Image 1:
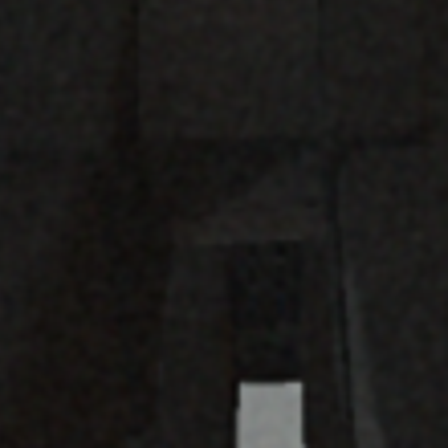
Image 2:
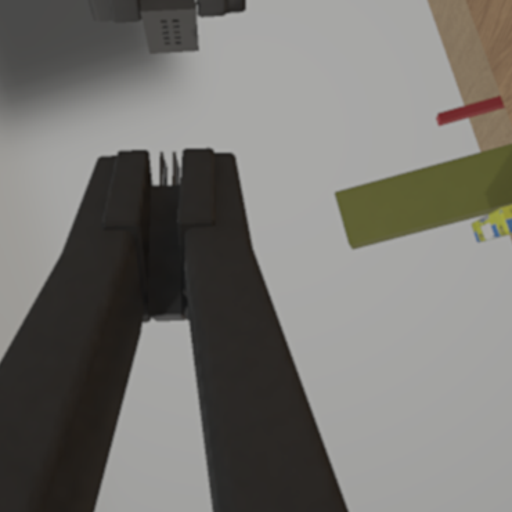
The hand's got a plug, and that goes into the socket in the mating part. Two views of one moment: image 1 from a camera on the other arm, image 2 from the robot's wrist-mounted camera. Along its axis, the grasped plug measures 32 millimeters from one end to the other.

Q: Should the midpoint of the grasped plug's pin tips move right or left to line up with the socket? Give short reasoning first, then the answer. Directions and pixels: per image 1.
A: Tip at (265, 233), socket at (257, 115)
Gap along the axis ≈ 30.3 mm
Pushed straight in, it lands at (236, 125)
Its miss has a component of 22.9 px left
Scale that way ≈ 13.33 px/mm
Offset = 22.9 / 13.33 = 1.7 mm
Answer: Right
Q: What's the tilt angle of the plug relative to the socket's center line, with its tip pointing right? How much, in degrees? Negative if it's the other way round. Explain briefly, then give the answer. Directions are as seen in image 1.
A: Tip at (265, 233)
30 mm back along its center line: (270, 314)
If it were straight, that would be at (286, 310)
The difference has a component of 16.7 px left
At about 9.68 px/mm, that's 16.7 / 9.68 = 1.7 mm
Its back end leans asin(1.7 / 30) = 3° that way, so its tip points right
Answer: 3
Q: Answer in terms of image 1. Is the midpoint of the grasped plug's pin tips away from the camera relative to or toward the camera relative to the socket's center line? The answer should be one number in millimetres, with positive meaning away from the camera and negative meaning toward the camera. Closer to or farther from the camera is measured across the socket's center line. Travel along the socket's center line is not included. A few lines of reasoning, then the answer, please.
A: Image 1: tip at (265, 233), socket at (257, 115)
Image 2: tip at (170, 160), socket at (171, 32)
Let g be the gap along the axis, d the offset away from image 1's camera, and s the offset to the right in image 1
s ≈ -1.7 mm
In image 1 it looks 10.4 mm out along the axis: 0.33 g - 0.94 d - 0.02 s = 10.4
In image 2 it looks 26.2 mm out along the axis: 0.87 g + 0.48 d + 0.08 s = 26.2
Solving: g = 30.5 mm, d = -0.3 mm
Answer: -0.3
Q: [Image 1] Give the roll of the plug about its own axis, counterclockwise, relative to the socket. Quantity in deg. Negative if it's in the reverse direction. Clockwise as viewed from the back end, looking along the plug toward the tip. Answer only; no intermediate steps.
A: 1
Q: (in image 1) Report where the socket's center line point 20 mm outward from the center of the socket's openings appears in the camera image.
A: (275, 191)
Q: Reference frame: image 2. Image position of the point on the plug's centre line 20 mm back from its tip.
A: (168, 256)
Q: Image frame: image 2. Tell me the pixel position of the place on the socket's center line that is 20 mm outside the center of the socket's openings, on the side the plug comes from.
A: (175, 115)
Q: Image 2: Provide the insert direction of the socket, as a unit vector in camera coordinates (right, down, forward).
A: [-0.09, -0.94, 0.34]
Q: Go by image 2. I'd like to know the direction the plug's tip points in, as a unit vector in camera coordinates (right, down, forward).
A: [-0.03, -0.94, 0.35]
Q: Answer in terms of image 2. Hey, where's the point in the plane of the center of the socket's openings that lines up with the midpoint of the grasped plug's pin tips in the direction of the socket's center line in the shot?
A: (164, 31)
